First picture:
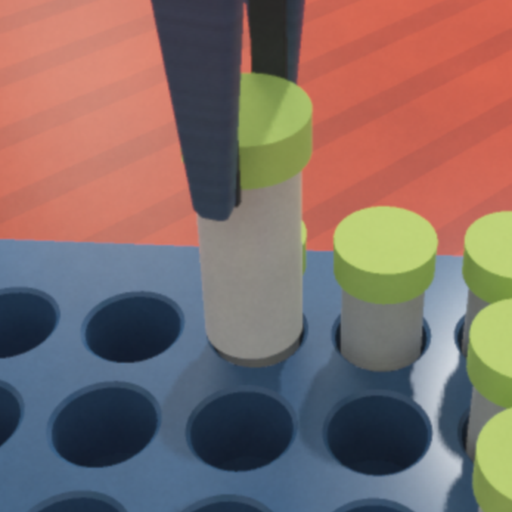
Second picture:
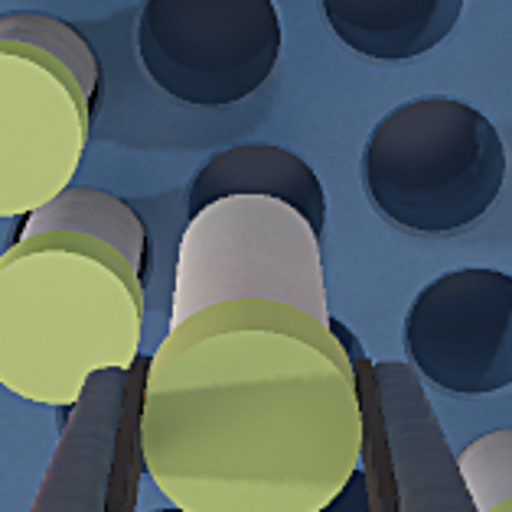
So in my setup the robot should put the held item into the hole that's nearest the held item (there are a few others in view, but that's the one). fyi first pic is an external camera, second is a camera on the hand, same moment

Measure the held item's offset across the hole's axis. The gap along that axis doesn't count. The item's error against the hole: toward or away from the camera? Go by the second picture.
Toward
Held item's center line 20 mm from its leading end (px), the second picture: (249, 320)
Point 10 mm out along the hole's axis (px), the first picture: (239, 390)
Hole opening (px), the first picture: (241, 427)
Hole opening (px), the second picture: (256, 211)

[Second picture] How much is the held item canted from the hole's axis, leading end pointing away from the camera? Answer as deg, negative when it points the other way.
0
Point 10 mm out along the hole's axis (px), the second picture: (257, 235)
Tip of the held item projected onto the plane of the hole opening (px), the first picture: (258, 426)
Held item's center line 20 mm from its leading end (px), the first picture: (250, 241)
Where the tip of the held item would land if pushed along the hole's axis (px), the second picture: (248, 191)
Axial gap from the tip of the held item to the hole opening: 26 mm
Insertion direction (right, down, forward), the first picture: [-0.06, 0.82, 0.57]

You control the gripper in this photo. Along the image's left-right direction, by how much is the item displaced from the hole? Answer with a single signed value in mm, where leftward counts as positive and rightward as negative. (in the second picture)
+1 mm

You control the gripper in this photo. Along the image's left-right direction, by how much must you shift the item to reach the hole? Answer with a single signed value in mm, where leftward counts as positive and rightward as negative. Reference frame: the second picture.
-1 mm
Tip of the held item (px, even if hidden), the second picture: (249, 256)
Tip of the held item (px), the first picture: (254, 327)
